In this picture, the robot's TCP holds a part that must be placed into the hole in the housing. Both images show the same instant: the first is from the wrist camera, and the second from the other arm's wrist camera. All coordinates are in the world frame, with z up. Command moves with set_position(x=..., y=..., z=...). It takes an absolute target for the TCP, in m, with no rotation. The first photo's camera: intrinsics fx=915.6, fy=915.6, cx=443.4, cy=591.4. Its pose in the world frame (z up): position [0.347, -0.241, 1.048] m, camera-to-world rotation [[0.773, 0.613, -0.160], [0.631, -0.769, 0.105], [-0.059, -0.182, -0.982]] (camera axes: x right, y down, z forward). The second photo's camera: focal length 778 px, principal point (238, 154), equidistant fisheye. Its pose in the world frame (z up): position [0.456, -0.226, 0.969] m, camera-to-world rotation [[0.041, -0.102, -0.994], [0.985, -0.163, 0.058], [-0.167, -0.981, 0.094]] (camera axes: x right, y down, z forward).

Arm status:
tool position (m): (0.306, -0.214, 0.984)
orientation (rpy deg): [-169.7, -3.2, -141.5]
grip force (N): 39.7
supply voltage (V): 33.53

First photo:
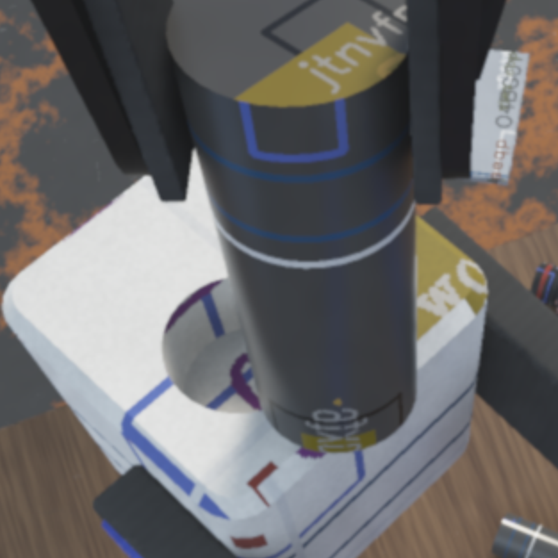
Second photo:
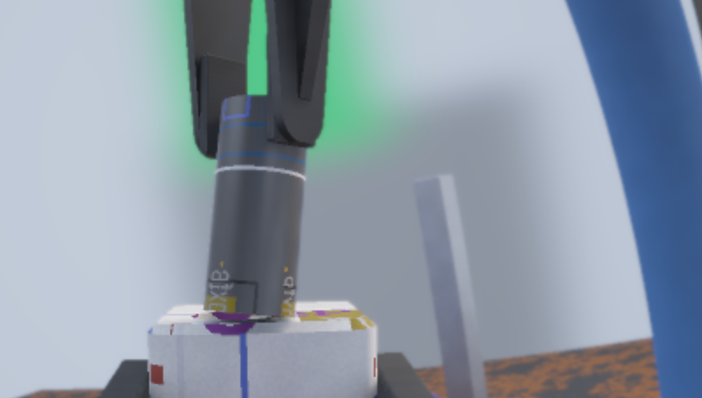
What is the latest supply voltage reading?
33.53 V
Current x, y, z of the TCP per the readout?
(0.306, -0.214, 0.984)
